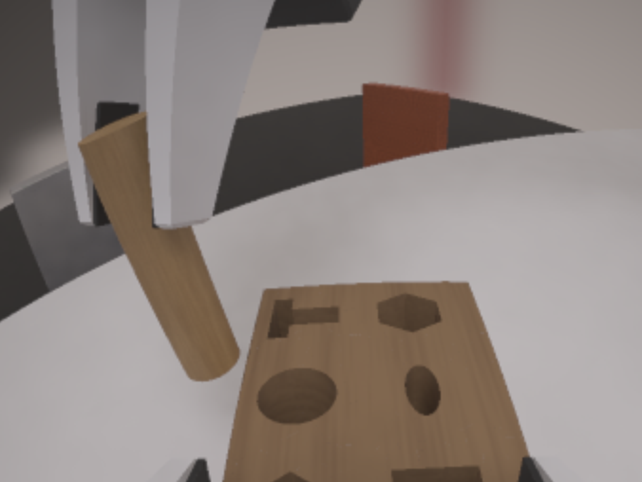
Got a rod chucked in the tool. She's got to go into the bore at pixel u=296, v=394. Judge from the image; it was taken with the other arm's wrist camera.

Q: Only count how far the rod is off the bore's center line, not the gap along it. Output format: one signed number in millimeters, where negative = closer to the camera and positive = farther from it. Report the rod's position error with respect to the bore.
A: 24

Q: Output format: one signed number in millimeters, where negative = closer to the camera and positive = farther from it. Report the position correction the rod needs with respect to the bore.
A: -24

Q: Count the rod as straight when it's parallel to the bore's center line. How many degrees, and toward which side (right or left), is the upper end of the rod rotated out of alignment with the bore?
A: 6° to the left

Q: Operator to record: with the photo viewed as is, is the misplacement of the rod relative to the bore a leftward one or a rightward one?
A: Leftward

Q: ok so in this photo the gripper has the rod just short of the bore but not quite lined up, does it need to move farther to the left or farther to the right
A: farther to the right

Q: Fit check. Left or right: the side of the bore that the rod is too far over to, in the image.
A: Left
